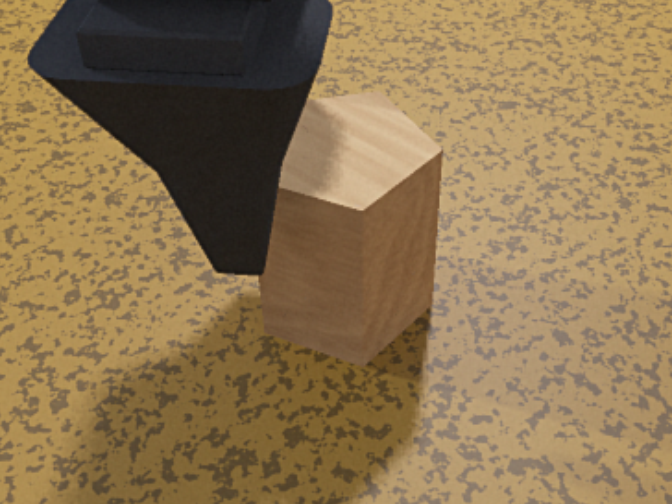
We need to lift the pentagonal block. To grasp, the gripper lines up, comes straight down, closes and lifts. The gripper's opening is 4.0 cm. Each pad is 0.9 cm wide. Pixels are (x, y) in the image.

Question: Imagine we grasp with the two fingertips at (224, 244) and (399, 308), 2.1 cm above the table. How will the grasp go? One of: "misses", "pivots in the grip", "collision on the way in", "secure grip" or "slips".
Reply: secure grip
